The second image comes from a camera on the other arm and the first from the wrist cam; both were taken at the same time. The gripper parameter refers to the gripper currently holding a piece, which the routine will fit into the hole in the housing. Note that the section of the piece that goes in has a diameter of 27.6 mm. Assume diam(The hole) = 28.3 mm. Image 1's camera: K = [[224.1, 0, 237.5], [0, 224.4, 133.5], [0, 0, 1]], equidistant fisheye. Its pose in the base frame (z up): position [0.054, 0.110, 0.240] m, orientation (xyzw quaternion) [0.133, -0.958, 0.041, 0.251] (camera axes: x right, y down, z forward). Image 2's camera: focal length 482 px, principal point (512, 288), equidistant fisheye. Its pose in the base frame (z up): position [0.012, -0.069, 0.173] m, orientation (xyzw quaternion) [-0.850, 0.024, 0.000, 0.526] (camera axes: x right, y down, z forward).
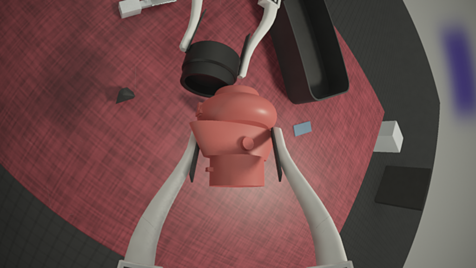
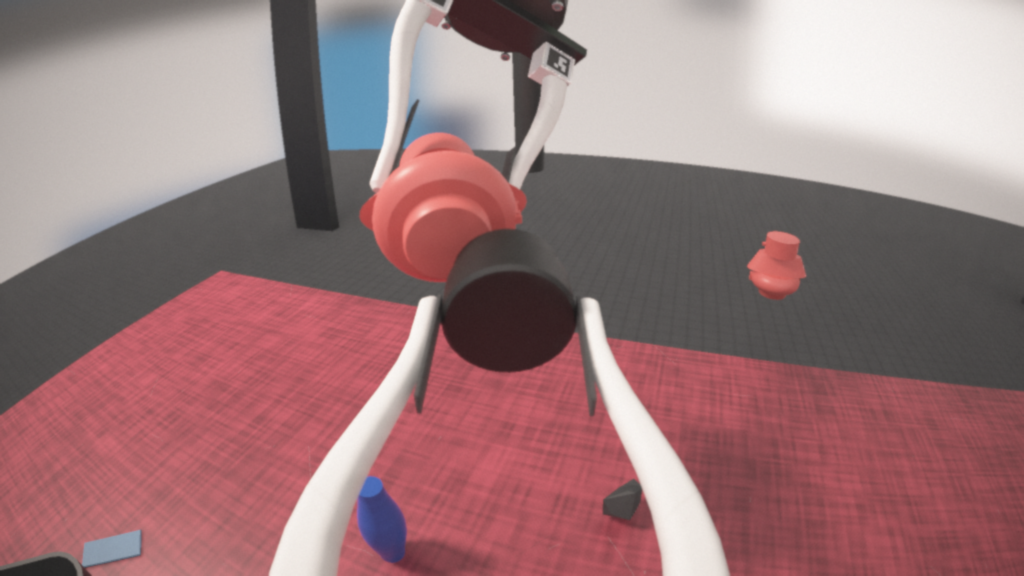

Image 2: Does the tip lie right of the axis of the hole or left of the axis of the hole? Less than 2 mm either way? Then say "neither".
Left
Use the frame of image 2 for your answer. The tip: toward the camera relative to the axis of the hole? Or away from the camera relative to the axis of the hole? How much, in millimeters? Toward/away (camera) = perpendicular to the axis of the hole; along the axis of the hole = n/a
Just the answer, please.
Toward, 9.6 mm
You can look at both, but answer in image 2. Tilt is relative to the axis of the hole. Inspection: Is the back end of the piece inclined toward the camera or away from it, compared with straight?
The back end is inclined 5° toward the camera.
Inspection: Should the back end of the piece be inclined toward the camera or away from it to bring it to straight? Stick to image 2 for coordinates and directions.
The back end should be inclined 5° away from the camera.
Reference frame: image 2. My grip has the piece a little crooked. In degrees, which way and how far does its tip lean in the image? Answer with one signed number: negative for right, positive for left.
-9°
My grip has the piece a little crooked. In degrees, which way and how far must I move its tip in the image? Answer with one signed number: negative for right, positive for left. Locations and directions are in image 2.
9°
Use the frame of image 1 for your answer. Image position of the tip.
(236, 94)
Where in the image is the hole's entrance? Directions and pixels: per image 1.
(205, 87)
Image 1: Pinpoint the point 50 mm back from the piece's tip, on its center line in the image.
(236, 176)
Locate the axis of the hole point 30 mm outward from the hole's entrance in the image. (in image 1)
(194, 132)
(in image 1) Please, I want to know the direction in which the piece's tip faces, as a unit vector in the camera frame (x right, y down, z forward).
[0.00, -0.96, 0.27]
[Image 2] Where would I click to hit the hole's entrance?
(506, 277)
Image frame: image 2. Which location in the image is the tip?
(448, 245)
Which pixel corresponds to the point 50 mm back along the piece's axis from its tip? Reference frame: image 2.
(438, 174)
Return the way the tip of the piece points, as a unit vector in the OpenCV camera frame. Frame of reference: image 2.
[0.19, 0.62, -0.76]
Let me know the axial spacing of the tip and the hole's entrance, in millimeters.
2.4 mm
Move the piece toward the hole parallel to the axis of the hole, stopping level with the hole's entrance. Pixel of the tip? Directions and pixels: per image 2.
(448, 248)
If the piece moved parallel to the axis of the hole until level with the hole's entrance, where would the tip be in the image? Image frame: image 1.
(237, 91)
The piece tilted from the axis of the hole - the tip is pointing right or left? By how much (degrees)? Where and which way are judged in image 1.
Left, 10 deg
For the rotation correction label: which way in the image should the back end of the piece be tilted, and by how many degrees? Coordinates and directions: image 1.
Left, 10°
